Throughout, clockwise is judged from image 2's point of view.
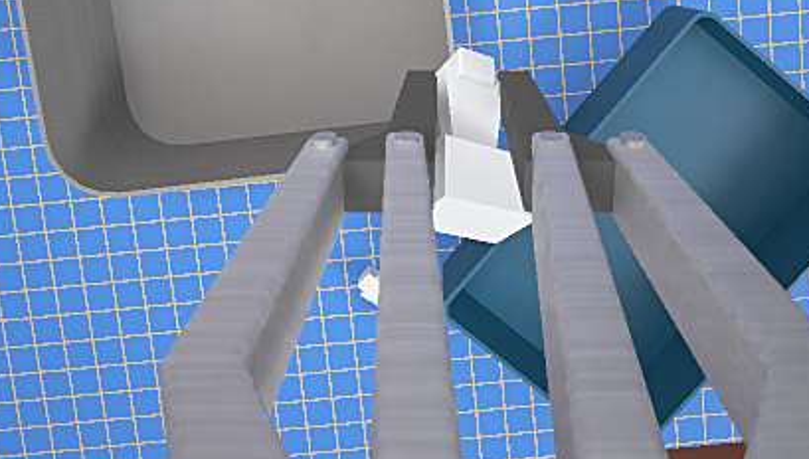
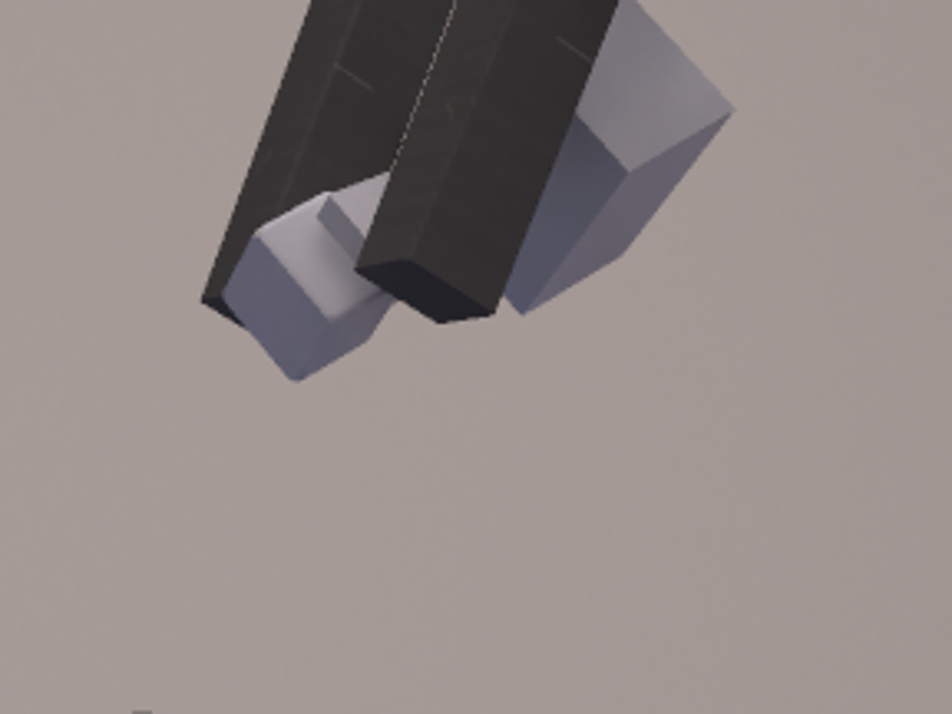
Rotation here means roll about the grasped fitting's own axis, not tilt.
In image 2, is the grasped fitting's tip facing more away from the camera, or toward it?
toward

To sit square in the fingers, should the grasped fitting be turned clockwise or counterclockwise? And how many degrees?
clockwise, 29°
